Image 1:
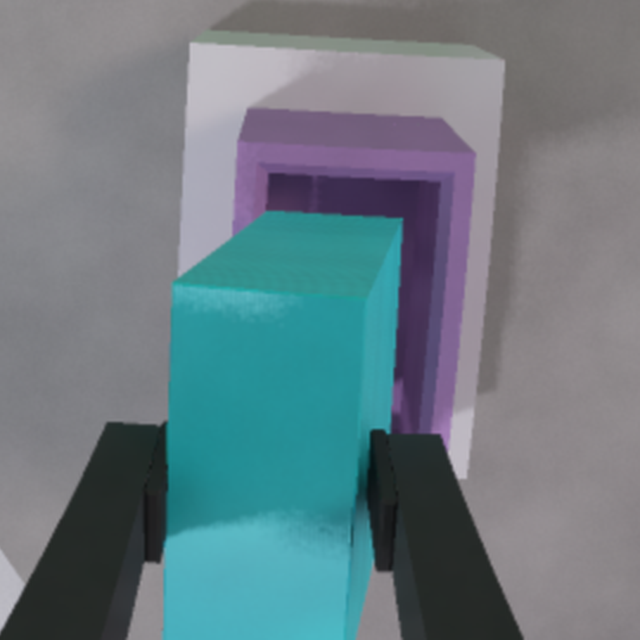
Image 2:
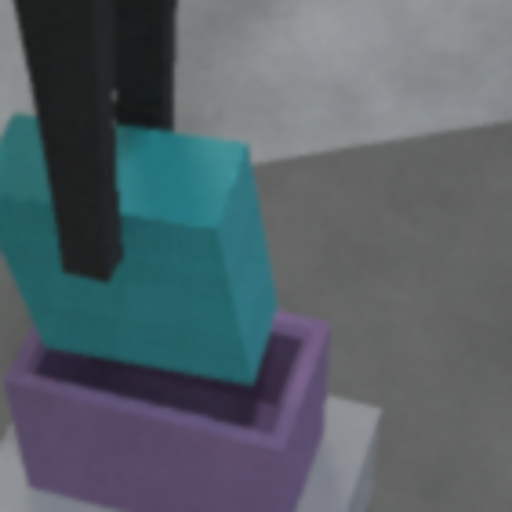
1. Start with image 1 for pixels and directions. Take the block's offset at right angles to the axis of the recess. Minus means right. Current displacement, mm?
3 mm

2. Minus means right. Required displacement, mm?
-3 mm

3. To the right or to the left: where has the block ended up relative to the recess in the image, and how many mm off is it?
To the left, 3 mm

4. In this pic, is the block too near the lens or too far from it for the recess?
Too near

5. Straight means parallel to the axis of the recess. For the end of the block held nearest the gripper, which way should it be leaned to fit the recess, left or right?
right

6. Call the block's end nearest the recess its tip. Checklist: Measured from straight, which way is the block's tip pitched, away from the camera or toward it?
The tip is pitched 5° away from the camera.
